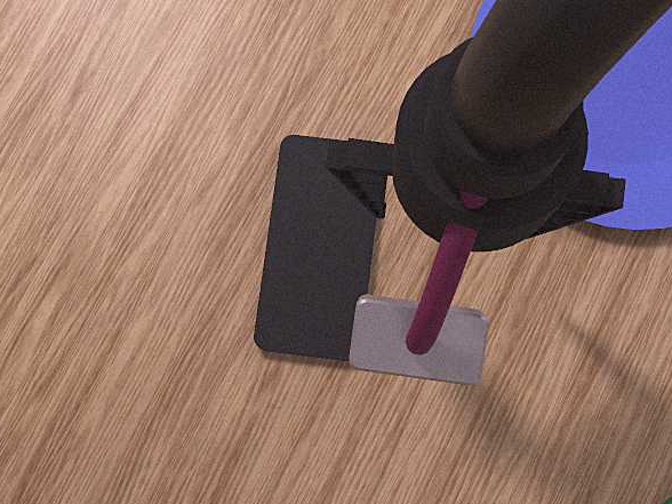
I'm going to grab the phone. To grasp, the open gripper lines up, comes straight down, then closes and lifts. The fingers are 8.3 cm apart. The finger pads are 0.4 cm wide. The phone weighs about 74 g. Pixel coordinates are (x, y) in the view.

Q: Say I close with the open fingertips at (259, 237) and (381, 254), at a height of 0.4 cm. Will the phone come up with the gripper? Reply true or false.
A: true
